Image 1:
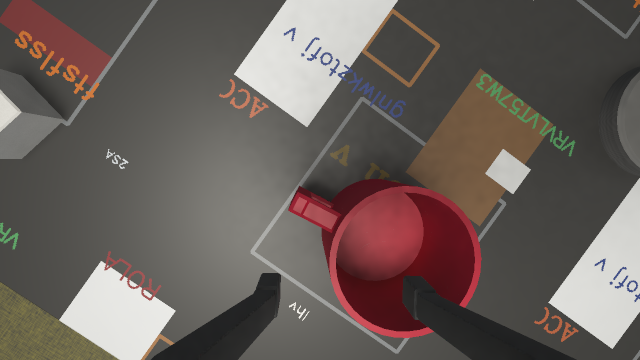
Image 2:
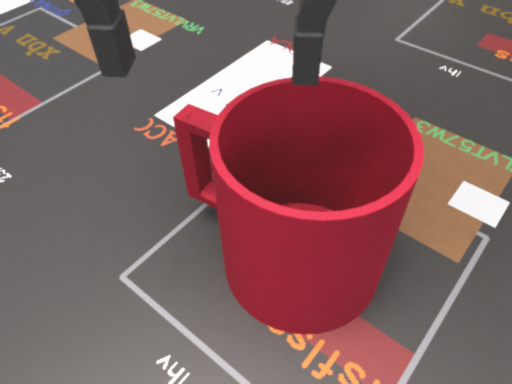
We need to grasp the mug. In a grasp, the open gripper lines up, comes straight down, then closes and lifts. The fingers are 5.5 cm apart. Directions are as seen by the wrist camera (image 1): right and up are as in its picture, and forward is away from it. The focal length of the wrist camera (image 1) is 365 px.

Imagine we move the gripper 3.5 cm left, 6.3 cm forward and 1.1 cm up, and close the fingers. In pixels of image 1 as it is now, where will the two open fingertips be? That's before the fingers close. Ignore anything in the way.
[235, 240] and [323, 242]

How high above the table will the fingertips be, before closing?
5.5 cm

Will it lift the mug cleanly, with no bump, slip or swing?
No
